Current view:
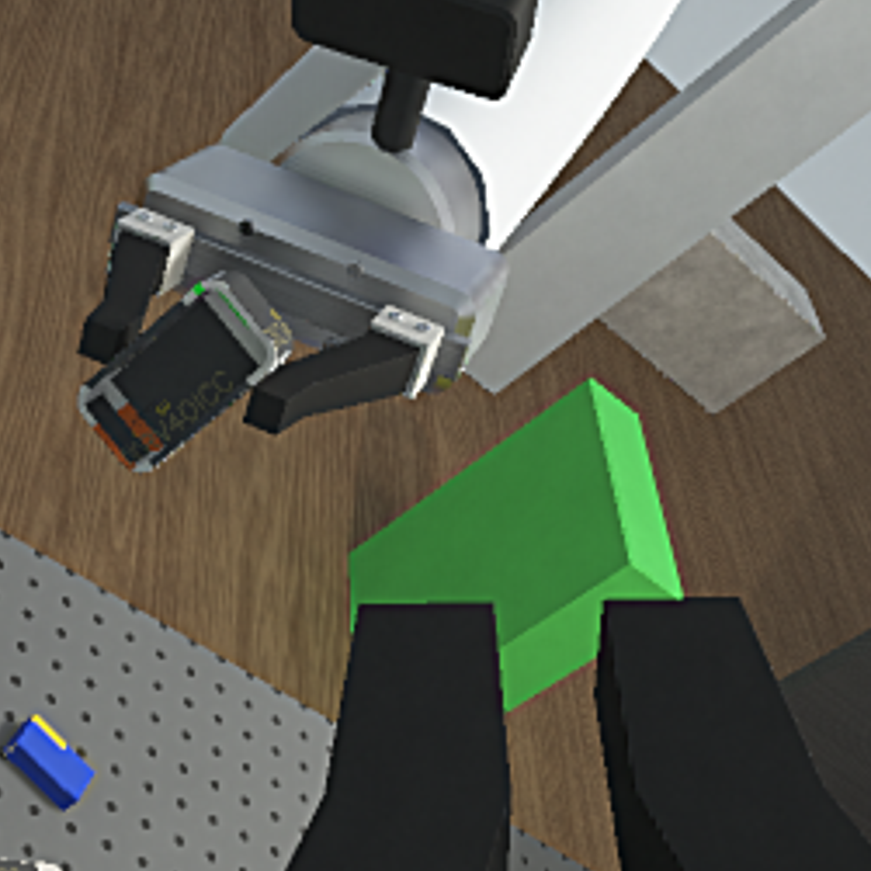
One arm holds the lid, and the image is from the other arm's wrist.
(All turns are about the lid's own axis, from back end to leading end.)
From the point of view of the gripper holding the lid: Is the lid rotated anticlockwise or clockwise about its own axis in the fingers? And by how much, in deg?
30 degrees anticlockwise
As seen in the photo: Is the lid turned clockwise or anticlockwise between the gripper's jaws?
clockwise
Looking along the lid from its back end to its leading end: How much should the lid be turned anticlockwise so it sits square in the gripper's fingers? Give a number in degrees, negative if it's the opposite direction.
-30
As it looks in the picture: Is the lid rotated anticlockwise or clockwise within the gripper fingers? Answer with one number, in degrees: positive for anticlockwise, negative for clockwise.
-30
